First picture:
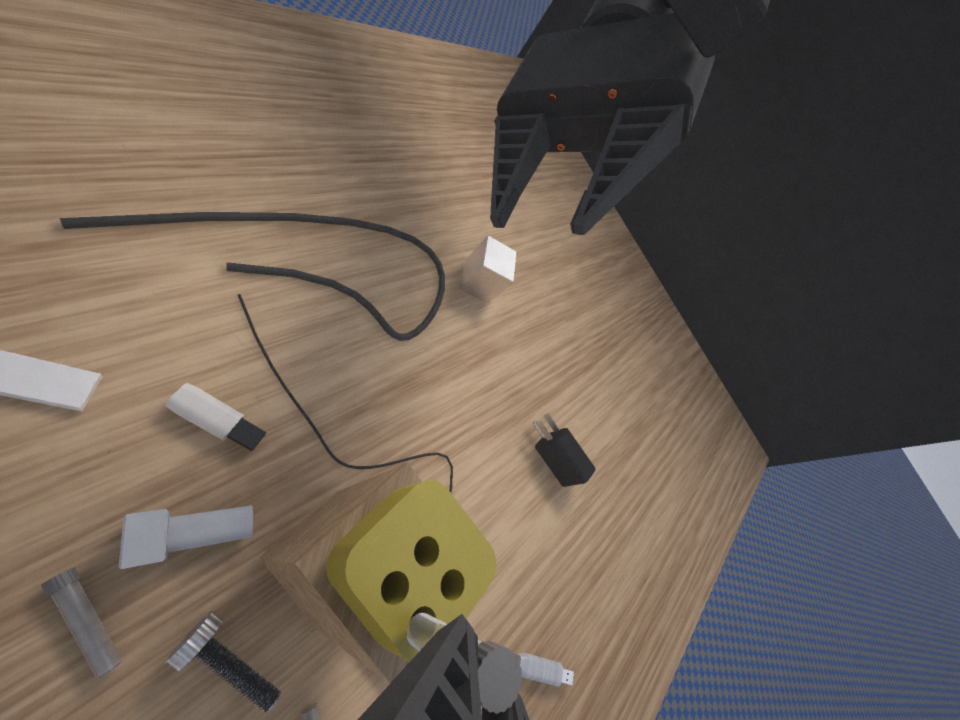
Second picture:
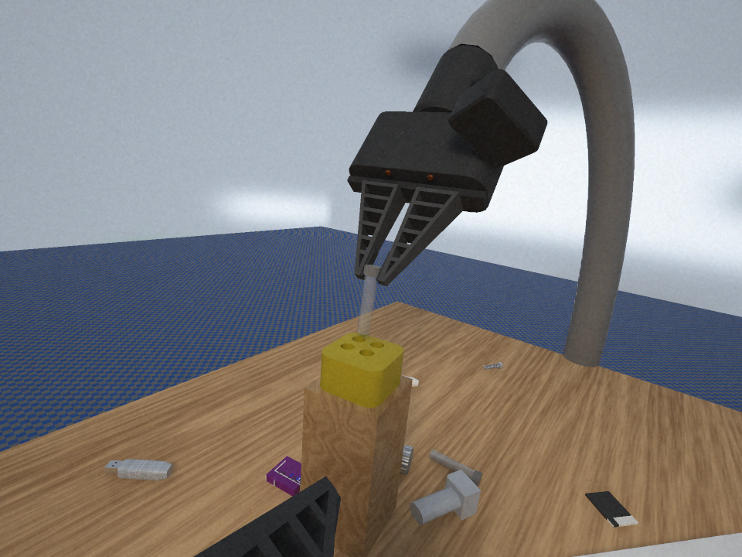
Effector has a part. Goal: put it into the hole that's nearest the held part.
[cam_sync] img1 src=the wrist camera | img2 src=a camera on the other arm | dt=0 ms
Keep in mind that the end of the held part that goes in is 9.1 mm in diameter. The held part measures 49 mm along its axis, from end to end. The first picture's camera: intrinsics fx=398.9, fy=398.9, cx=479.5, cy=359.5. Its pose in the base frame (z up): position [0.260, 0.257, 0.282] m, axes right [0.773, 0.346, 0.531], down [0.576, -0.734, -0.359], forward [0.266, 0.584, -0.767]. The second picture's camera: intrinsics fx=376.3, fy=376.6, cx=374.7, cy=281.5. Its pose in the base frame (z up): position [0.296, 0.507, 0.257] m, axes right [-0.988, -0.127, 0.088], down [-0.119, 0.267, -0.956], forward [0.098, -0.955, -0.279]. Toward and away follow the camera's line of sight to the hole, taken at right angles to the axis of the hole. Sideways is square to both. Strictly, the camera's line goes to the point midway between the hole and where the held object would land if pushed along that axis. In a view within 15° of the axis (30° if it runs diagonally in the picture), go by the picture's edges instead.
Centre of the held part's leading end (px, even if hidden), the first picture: (419, 629)
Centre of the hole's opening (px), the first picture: (423, 623)
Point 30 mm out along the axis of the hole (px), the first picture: (470, 640)
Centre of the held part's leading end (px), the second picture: (363, 332)
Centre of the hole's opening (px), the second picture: (358, 339)
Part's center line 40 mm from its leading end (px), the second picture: (371, 278)
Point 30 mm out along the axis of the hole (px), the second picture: (362, 299)
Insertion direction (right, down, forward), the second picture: [-0.09, 0.96, 0.28]
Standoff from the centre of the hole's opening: 4.4 mm
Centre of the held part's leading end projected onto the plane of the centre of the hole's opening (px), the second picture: (362, 338)
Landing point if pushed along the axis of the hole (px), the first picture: (413, 627)

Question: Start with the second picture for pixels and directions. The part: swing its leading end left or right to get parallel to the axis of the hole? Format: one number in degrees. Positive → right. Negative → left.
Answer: 3.0

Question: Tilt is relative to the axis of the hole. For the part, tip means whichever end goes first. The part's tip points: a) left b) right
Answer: a

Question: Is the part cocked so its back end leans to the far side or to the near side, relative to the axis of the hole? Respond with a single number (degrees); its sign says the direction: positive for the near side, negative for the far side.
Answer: -3.5

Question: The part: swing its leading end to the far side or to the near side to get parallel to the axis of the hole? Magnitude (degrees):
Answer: Far side, 3.5°

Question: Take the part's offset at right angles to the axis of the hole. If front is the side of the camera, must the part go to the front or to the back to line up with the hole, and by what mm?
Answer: To the front, 1.7 mm.

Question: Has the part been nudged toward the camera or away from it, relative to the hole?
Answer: Away from it

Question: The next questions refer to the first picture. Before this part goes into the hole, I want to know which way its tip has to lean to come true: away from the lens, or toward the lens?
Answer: Toward the lens
